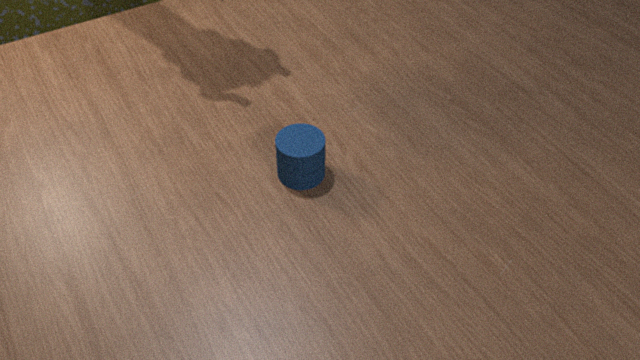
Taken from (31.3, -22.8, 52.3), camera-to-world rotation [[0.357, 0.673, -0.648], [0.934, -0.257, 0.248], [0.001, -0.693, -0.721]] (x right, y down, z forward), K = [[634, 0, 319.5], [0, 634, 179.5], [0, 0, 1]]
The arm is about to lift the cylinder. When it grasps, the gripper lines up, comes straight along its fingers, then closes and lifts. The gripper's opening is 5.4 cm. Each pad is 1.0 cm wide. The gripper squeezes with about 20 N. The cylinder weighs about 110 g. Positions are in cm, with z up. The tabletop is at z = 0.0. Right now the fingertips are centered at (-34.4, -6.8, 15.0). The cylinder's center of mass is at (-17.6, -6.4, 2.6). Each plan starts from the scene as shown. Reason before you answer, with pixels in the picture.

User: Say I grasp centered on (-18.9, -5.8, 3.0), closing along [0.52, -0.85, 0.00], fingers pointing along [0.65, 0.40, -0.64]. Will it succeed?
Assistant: Open fingertips: (285, 158) and (315, 132)
Their height above the table: 3.0 cm
Way in: a finger hits the cylinder at (275, 142).
Answer: No

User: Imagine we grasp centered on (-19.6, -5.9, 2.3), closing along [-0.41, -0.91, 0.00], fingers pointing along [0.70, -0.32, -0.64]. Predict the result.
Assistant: Open fingertips: (275, 144) and (322, 146)
Their height above the table: 2.3 cm
Way in: clear.
The fingers overlap it by 1.3 cm from their tips.
They meet a corner or a slope.
That's too steep for friction to hold.
Answer: It slips out as the fingers close.
